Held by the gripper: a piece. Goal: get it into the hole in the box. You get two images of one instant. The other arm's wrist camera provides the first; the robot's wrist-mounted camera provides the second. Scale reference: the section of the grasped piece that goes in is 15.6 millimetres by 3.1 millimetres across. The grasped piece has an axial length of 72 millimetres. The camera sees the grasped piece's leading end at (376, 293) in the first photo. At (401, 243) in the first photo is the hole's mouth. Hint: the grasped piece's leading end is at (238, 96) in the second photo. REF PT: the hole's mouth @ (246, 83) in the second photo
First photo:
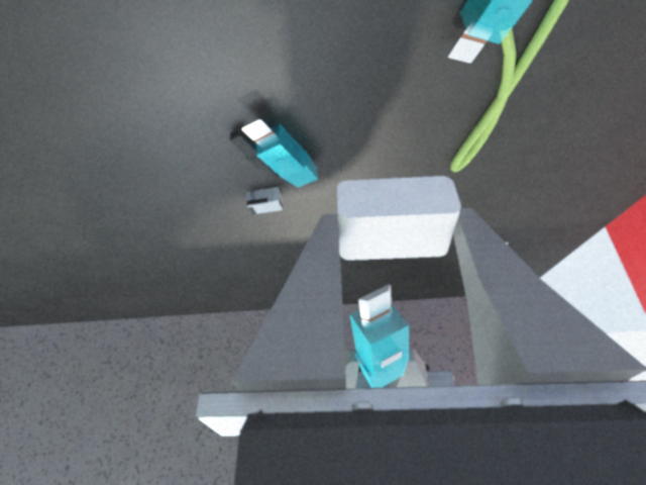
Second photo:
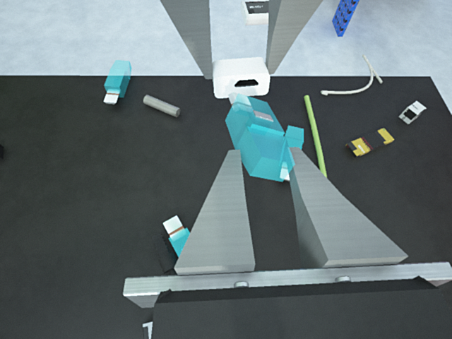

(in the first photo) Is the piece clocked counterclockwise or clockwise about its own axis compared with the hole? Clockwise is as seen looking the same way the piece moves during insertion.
clockwise
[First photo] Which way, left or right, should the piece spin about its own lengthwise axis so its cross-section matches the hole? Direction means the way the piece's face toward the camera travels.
left
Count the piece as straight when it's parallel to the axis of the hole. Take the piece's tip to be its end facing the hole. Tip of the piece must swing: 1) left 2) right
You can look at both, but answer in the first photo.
2
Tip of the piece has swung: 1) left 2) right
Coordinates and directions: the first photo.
1
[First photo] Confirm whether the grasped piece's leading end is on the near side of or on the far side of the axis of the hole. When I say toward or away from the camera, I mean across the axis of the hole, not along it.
near side
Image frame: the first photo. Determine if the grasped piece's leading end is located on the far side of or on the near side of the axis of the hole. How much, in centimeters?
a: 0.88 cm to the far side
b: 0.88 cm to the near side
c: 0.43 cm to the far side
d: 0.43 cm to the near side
b
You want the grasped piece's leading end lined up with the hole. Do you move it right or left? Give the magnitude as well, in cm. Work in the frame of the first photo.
0.74 cm right
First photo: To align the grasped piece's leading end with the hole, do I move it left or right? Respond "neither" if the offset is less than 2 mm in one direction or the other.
right
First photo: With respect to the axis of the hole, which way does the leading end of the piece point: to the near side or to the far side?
far side
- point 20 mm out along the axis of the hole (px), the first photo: (396, 272)
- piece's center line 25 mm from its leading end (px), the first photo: (379, 326)
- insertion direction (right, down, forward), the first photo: [-0.05, -0.63, -0.77]
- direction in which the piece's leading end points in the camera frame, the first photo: [-0.15, -0.71, -0.69]
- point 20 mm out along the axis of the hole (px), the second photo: (250, 99)
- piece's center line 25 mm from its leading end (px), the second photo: (248, 116)
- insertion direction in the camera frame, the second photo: [-0.10, -0.76, 0.64]
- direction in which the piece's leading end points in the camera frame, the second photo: [-0.19, -0.68, 0.71]
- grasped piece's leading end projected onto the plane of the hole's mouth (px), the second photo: (234, 75)
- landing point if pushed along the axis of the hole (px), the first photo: (379, 258)
